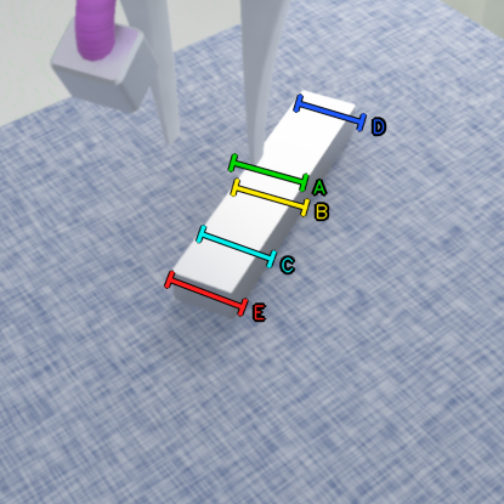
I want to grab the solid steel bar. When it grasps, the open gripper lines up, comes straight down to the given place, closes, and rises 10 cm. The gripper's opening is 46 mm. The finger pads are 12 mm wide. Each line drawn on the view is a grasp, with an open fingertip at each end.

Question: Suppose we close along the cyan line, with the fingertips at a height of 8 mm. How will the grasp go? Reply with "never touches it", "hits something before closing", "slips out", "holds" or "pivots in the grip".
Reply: pivots in the grip
